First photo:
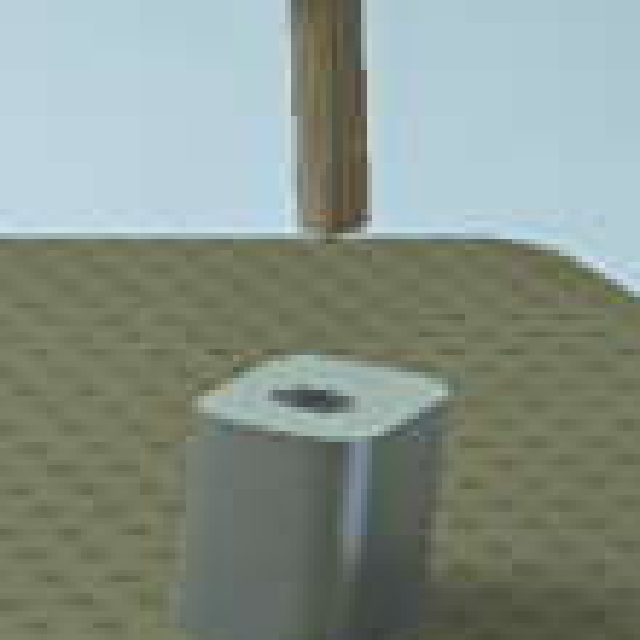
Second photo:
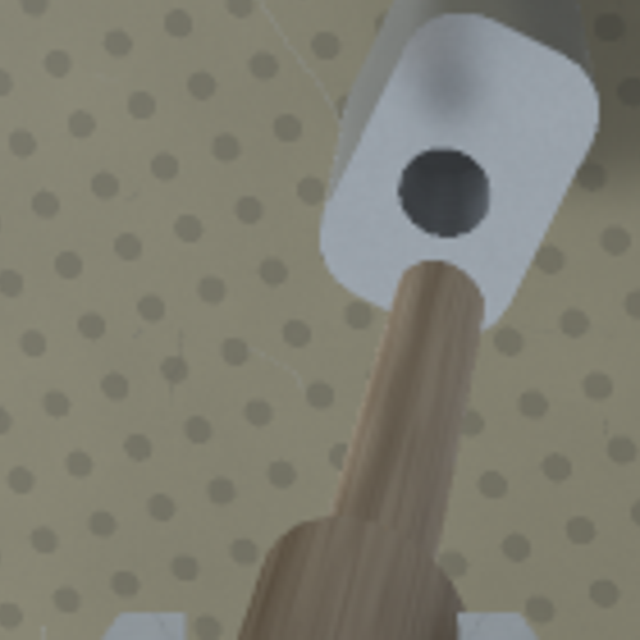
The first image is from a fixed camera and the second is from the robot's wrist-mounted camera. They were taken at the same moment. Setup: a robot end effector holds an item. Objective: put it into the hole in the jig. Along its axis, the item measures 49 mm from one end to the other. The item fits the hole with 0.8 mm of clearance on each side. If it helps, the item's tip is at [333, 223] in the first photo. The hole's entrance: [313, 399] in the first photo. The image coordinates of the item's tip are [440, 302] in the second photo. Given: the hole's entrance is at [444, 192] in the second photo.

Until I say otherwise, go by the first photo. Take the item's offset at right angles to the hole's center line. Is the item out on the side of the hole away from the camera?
Yes

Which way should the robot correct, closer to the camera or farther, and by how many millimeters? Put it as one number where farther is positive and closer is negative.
-1 mm

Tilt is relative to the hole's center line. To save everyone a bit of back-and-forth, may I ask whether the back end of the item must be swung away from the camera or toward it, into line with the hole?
Away

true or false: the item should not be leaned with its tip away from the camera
true
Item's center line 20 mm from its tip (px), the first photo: [326, 41]
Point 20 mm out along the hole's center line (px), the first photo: [334, 217]
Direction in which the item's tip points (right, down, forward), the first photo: [0.09, 0.94, 0.32]
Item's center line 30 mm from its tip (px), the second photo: [360, 626]
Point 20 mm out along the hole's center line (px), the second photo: [439, 323]
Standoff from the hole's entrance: 19 mm
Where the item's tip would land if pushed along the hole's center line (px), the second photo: [445, 181]
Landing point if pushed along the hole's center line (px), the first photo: [313, 396]
